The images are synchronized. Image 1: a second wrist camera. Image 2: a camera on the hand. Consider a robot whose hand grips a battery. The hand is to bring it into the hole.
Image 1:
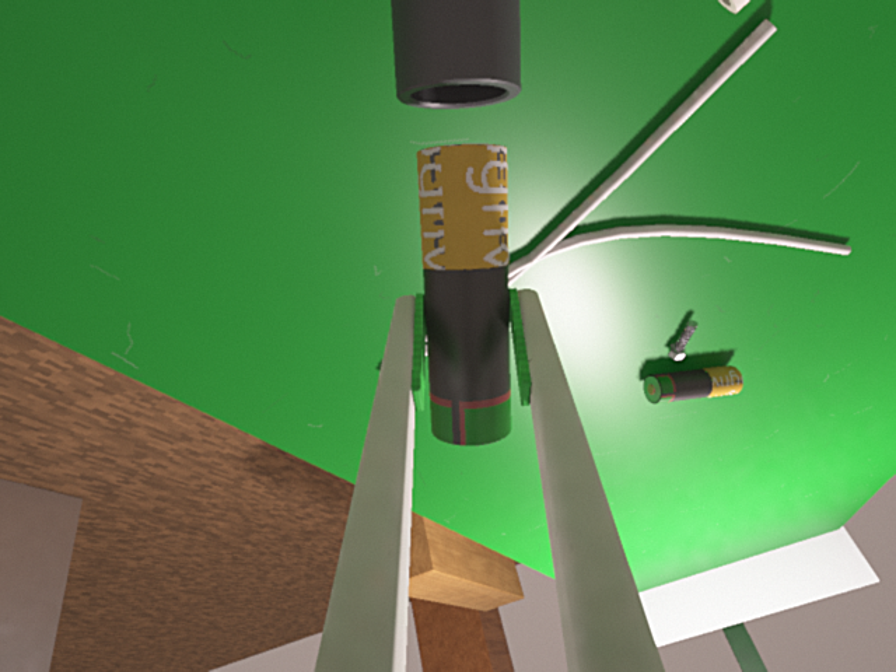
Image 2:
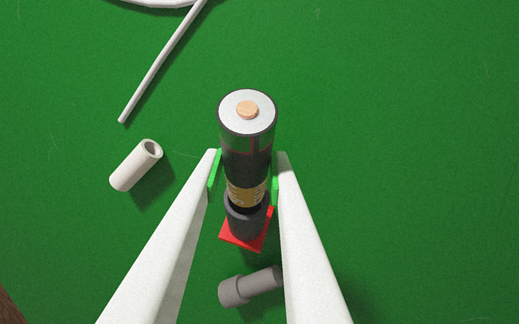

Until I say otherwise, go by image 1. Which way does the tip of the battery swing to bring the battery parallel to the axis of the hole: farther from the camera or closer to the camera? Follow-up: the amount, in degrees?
0°

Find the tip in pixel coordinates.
(461, 149)

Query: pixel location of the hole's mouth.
(458, 96)

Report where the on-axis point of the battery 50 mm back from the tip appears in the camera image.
(468, 356)

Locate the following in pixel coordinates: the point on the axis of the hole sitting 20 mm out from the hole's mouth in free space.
(461, 187)

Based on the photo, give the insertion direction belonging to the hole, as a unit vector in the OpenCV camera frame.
[-0.04, -0.97, -0.22]

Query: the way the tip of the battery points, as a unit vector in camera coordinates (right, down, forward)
[-0.04, -0.97, -0.22]

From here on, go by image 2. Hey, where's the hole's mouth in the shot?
(246, 197)

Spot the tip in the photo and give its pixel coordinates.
(246, 189)

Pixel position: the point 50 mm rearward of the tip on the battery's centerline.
(246, 142)

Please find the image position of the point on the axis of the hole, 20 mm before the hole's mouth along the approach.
(246, 183)

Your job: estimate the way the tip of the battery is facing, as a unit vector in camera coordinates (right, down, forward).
[-0.03, 0.47, 0.88]

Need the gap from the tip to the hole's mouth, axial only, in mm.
11.4 mm

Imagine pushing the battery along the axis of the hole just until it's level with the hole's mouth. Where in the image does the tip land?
(246, 197)

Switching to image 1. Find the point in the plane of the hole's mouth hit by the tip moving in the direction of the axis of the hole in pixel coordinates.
(459, 96)
